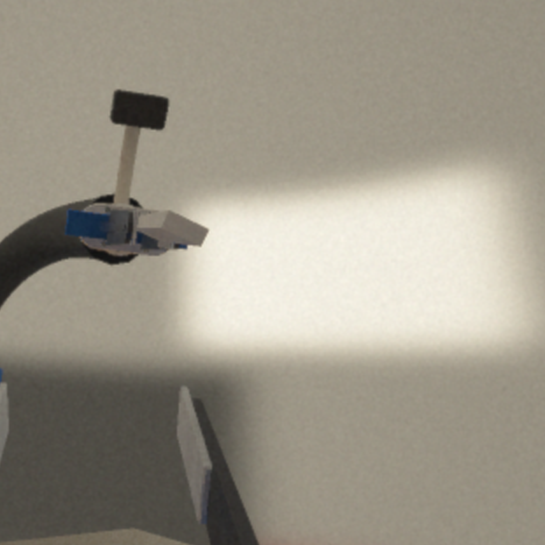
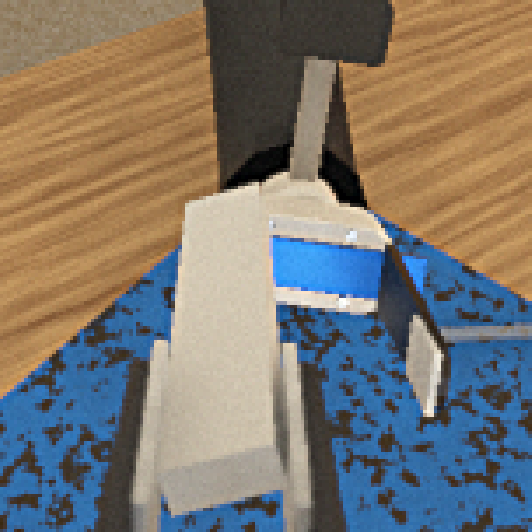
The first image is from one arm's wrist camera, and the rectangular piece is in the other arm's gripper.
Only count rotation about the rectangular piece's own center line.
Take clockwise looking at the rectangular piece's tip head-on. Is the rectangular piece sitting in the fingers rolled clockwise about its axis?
yes
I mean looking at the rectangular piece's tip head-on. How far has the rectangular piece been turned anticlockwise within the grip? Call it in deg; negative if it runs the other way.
-18
